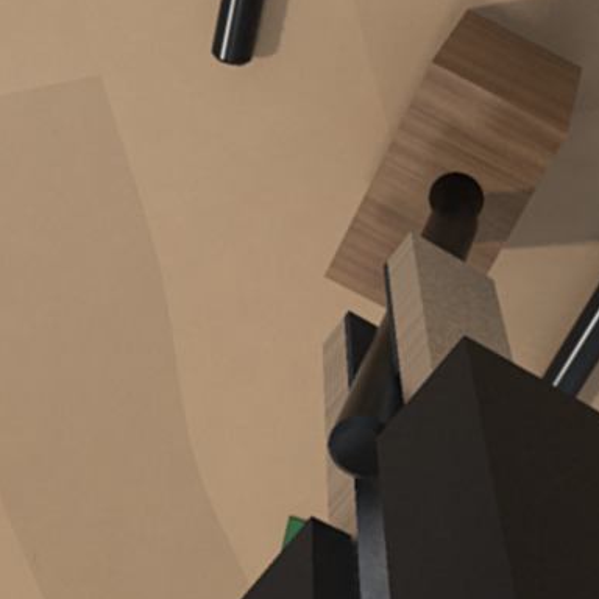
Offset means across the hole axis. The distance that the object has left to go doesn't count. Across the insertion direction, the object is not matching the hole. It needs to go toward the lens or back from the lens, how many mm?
Toward the lens, 3.7 mm.
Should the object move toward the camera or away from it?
toward
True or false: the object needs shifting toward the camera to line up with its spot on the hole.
True
